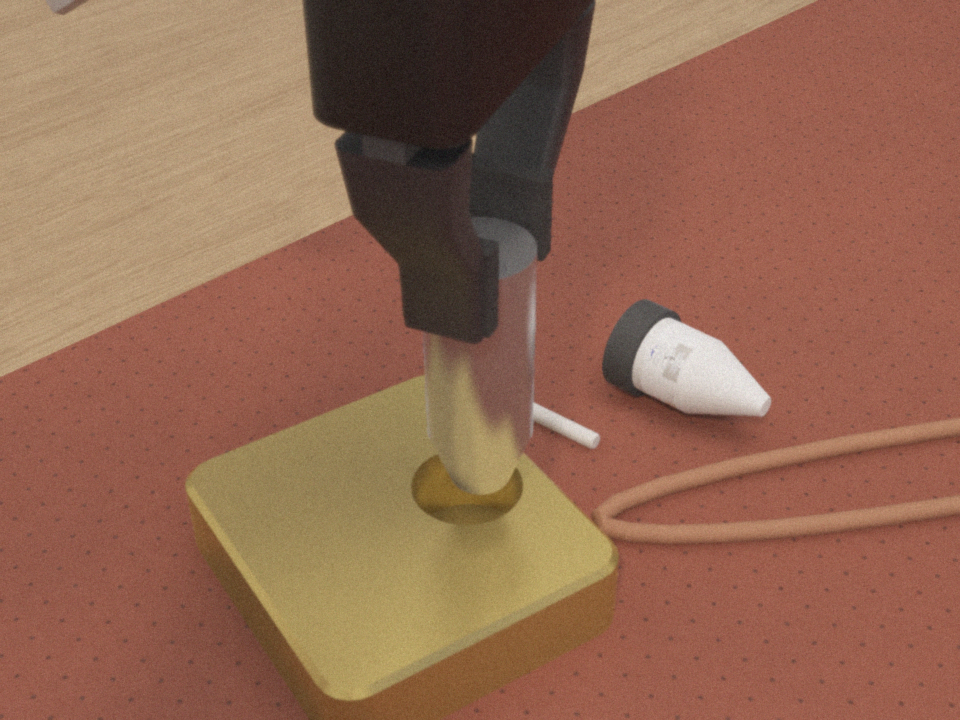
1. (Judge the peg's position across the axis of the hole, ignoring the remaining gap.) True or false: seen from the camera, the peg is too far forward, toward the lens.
True
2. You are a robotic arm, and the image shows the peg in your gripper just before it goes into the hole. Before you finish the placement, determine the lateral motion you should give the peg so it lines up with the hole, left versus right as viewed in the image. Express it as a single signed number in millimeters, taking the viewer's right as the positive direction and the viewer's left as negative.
-4 mm
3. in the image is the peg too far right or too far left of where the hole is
too far right
